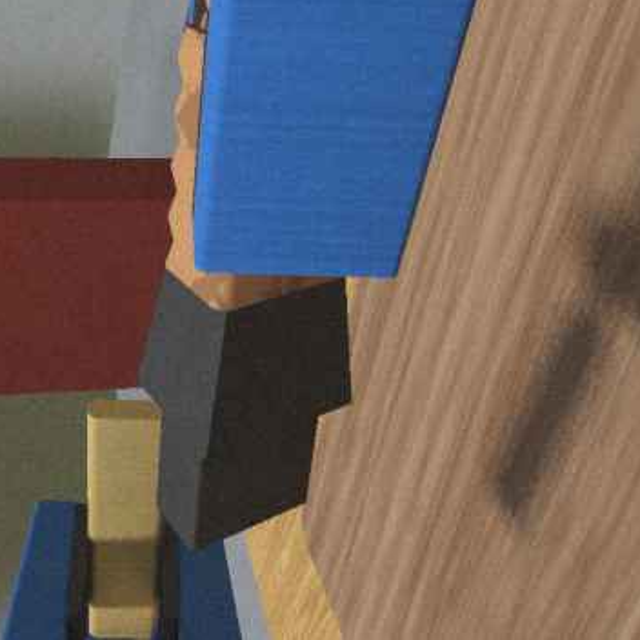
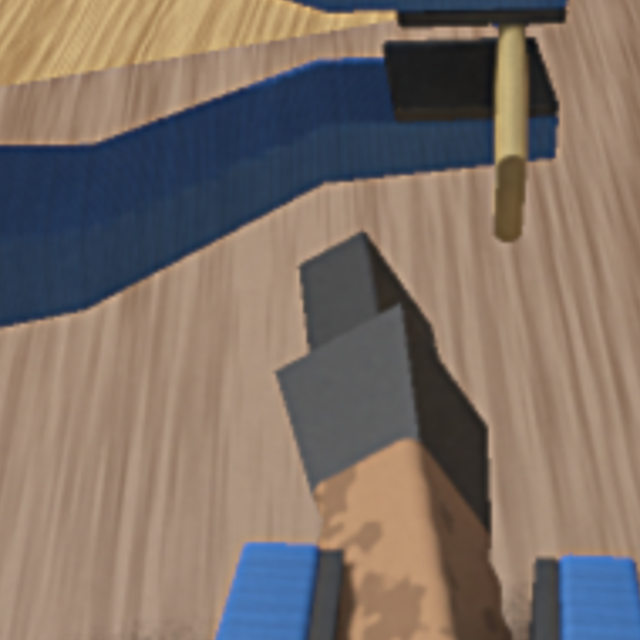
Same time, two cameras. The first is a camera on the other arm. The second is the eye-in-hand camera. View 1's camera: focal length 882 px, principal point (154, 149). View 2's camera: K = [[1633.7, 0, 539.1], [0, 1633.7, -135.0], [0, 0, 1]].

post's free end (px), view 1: (129, 409)
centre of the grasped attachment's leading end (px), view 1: (231, 504)
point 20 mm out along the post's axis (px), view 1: (133, 275)
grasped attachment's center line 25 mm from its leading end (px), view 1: (253, 288)
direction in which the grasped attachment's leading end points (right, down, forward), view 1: [-0.05, 0.92, 0.38]
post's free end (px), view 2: (510, 199)
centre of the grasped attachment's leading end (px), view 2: (366, 296)
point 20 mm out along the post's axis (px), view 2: (508, 344)
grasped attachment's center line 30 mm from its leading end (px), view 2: (409, 547)
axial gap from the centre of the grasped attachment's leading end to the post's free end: 1 mm
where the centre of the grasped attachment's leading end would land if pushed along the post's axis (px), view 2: (367, 287)
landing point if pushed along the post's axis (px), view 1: (230, 512)
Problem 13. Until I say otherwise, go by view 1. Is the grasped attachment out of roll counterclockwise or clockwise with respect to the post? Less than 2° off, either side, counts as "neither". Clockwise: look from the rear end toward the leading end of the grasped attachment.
counterclockwise
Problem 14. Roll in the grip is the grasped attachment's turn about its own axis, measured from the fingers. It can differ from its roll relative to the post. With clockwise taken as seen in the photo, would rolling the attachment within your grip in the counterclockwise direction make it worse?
Yes
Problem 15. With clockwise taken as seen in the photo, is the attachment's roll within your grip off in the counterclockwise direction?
Yes
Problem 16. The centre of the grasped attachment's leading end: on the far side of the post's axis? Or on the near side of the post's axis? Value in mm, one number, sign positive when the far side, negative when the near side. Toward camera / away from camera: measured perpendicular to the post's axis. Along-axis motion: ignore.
-12
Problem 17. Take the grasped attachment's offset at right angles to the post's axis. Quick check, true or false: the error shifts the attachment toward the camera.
True
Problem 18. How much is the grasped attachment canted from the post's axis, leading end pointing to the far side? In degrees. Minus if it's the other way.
-11
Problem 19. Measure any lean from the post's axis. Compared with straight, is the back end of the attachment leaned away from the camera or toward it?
Away from the camera
